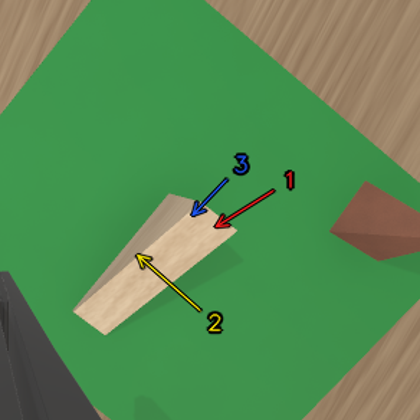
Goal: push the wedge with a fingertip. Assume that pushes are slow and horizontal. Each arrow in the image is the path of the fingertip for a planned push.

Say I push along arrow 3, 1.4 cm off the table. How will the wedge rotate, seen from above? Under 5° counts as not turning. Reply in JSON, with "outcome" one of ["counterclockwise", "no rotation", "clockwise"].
{"outcome": "no rotation"}
